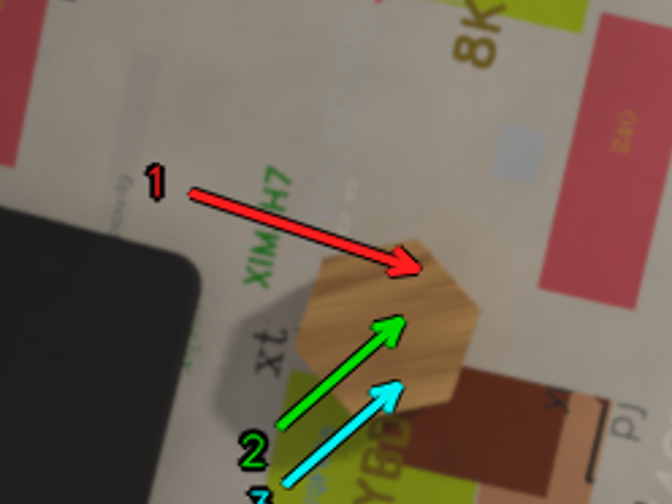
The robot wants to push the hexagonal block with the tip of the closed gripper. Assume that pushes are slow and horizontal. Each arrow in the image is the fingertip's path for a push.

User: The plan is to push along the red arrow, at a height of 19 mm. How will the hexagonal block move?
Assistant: It slides, and turns clockwise by about 40° (seen from above).

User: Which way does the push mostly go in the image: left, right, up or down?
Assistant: right
